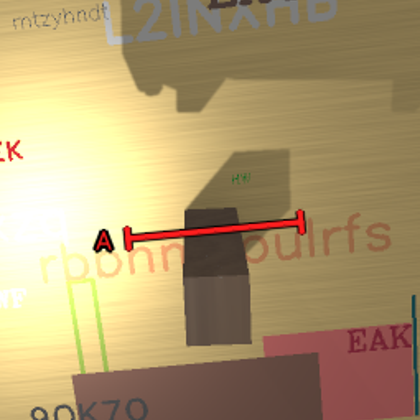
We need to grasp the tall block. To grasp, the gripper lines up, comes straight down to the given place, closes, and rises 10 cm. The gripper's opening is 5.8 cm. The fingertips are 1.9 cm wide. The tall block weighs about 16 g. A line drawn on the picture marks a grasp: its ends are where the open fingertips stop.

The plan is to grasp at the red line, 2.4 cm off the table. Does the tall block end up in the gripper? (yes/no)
yes
